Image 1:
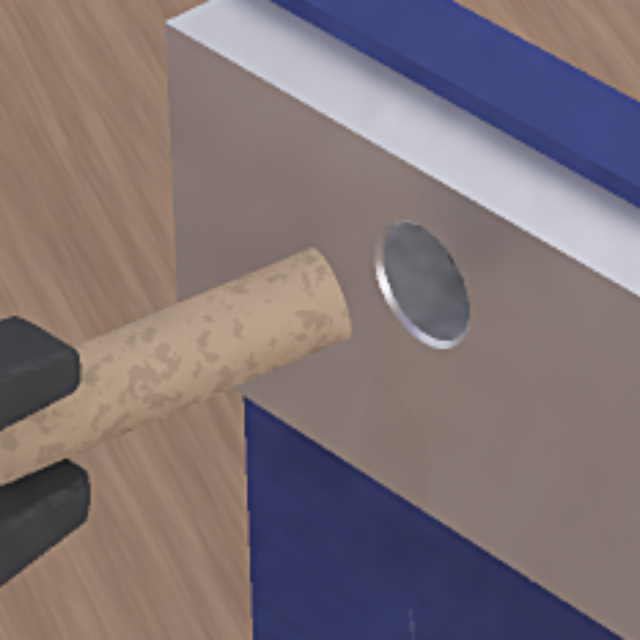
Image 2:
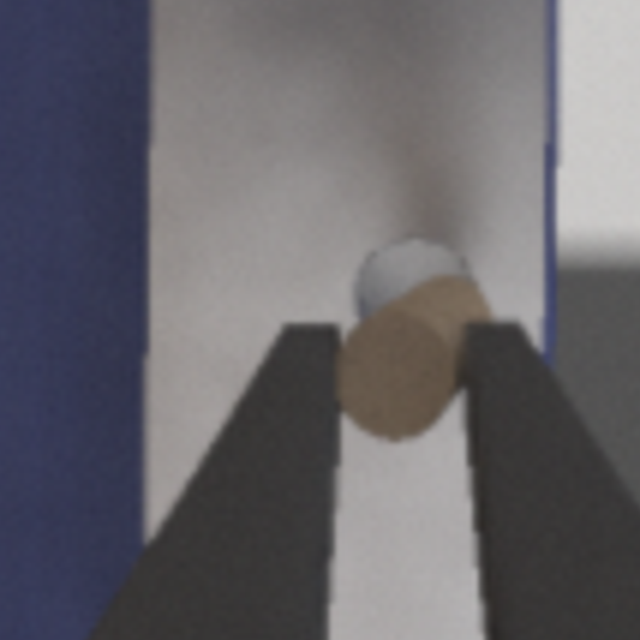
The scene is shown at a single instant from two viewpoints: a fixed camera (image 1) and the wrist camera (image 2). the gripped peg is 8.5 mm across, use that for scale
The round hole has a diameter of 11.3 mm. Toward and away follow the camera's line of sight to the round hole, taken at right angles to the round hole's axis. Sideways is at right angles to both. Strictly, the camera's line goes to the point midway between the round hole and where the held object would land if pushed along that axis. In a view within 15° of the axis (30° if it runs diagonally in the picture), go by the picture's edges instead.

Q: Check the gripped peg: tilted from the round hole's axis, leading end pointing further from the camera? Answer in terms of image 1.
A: No

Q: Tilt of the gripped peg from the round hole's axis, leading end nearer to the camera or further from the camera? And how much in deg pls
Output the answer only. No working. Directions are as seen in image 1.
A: Nearer, 18°
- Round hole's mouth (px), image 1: [421, 284]
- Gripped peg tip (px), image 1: [329, 293]
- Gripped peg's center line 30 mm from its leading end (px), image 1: [10, 427]
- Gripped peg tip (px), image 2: [446, 326]
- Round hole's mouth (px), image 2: [414, 302]
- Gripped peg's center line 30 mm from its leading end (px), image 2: [399, 369]
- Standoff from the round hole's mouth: 9.3 mm
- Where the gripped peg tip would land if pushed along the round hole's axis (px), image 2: [443, 284]
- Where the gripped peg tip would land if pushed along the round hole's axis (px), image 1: [408, 251]

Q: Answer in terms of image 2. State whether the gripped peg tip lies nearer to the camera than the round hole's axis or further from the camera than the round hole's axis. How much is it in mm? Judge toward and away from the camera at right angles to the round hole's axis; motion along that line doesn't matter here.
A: Nearer, 1.5 mm

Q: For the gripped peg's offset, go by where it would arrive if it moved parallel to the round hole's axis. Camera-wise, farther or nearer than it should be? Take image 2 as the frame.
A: Nearer
